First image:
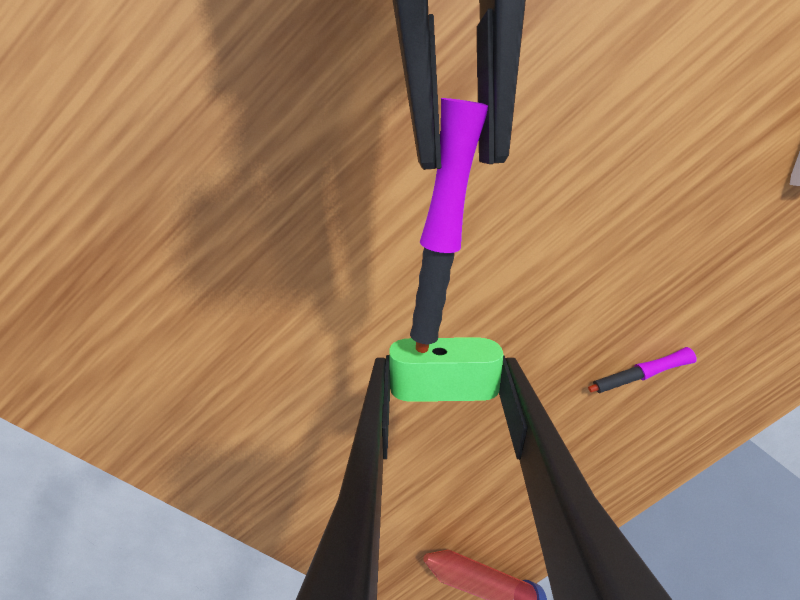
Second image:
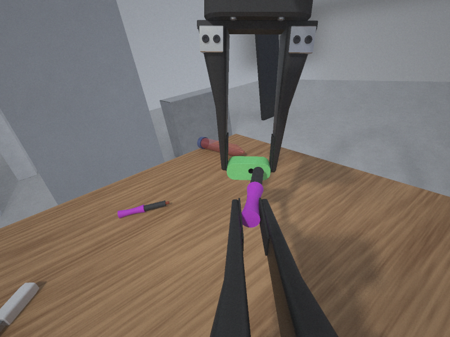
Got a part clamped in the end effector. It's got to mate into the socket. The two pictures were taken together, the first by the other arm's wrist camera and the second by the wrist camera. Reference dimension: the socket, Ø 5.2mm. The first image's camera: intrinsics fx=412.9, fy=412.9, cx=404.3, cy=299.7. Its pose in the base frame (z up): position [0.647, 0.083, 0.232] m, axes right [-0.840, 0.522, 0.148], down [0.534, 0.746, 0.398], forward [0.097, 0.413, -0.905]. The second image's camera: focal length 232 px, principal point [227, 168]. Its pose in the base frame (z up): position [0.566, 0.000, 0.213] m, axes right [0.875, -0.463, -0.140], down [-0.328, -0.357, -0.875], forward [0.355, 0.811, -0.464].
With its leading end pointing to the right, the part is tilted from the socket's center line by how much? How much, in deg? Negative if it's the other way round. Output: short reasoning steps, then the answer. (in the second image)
Leading end at [258, 169]
50 mm back along its center line: [253, 196]
If it were straight, that would be at [262, 202]
The difference has a component of 7.9 px to the left
At about 1.41 px/mm, that's 7.9 / 1.41 = 5.6 mm
Its back end leans asin(5.6 / 50) = 6° that way, so its leading end points to the right
So: 6
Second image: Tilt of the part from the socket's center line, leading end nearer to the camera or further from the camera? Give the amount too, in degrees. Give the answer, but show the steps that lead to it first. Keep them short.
If it were straight, the part would be seen about 29° from end-on
It's seen about 23° from end-on
Its back end leans 29 - 23 = 6° nearer to the camera, so its leading end points further from the camera
So: 6° further
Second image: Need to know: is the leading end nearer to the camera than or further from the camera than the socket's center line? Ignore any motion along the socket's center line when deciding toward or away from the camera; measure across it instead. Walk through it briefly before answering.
The second image: leading end at [258, 169], socket at [251, 171]
The first image: leading end at [421, 349], socket at [439, 351]
Let g be the gap along the axis, d the offset away from the second image's camera, and s the offset to the right in the second image
s ≈ 7.0 mm
In the second image it looks -1.2 mm out along the axis: 0.48 g + 0.88 d - 0.03 s = -1.2
In the first image it looks 0.5 mm out along the axis: 0.86 g + 0.5 d - 0.12 s = 0.5
Solving: g = 3.2 mm, d = -2.9 mm
So: nearer
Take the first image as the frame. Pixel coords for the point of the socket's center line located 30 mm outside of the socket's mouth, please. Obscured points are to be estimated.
[442, 272]
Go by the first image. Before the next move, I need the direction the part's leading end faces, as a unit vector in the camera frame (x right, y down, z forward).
[-0.12, 0.87, 0.48]
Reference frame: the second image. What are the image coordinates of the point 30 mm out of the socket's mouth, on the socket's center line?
[251, 188]
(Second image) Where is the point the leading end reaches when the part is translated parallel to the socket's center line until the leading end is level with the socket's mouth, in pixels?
[258, 167]
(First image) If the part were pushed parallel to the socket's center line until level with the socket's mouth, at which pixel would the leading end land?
[421, 357]
